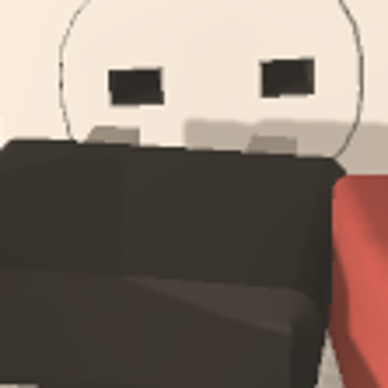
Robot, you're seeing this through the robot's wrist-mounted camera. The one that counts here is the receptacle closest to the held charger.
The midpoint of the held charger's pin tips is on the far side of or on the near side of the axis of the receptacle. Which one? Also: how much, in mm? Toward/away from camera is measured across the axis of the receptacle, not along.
5 mm to the far side
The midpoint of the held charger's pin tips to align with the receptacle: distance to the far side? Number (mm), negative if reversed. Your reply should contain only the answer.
-5
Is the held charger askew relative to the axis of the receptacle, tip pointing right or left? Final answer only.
right
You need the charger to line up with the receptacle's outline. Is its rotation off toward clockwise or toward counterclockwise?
It's off toward clockwise.
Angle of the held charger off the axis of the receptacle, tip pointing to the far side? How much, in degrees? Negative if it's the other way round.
-1
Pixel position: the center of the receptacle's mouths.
(211, 82)
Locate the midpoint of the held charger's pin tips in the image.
(195, 144)
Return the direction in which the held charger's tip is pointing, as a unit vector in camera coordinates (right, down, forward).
[0.19, -0.32, 0.93]
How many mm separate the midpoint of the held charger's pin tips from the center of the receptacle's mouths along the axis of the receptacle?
14 mm
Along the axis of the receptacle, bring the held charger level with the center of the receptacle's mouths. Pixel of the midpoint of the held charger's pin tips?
(192, 115)
